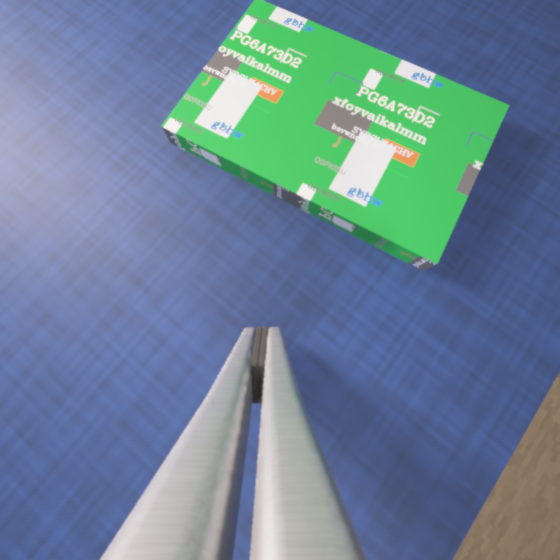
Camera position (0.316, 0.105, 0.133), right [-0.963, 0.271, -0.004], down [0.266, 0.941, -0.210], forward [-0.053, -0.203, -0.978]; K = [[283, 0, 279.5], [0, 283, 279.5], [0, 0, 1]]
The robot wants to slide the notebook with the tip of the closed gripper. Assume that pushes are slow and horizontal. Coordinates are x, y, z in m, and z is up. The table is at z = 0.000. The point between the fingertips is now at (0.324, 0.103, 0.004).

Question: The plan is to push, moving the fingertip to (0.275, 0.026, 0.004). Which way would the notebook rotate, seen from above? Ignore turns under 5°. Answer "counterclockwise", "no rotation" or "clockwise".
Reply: no rotation

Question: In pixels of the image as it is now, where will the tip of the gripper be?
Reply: (316, 166)

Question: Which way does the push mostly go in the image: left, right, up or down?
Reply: up

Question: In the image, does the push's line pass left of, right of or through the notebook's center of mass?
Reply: Through it

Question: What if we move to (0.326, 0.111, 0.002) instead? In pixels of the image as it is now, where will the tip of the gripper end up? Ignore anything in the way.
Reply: (263, 361)

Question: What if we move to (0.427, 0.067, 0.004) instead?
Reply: (20, 327)

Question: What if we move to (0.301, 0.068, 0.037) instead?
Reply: (291, 228)

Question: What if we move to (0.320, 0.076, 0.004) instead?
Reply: (254, 283)
